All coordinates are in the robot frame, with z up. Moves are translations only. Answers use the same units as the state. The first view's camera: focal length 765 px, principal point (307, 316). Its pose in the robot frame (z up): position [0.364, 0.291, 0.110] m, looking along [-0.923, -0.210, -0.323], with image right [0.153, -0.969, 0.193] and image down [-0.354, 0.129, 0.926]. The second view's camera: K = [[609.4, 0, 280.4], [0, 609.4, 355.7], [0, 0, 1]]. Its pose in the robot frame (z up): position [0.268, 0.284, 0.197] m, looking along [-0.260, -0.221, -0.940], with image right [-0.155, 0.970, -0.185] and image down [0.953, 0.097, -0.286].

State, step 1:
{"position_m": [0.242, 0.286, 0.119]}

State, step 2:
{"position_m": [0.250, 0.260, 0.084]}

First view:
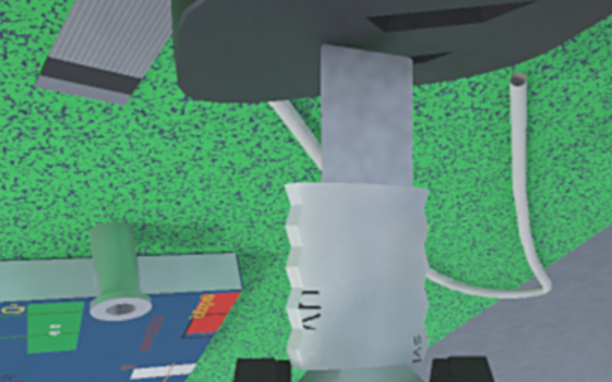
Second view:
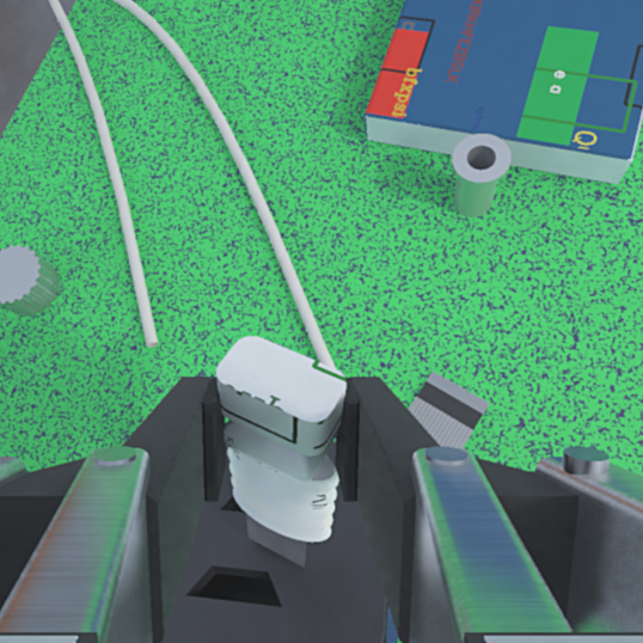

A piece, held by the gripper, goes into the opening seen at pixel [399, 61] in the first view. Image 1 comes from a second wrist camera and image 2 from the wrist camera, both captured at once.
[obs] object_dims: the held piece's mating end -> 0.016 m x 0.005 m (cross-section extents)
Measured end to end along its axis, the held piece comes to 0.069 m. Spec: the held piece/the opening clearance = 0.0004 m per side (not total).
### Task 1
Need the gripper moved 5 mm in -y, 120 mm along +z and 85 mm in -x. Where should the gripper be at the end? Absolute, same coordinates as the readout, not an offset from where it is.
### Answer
[0.165, 0.255, 0.204]
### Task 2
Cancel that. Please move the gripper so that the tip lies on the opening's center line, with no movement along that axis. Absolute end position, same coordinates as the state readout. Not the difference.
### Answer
[0.240, 0.250, 0.079]
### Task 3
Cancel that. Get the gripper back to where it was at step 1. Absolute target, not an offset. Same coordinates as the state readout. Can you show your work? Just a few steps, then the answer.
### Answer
Now at [0.250, 0.260, 0.084]
Move by [-0.008, 0.026, 0.035]
x: 0.250 - 0.008 = 0.242
y: 0.260 + 0.026 = 0.286
z: 0.084 + 0.035 = 0.119
Final answer: [0.242, 0.286, 0.119]
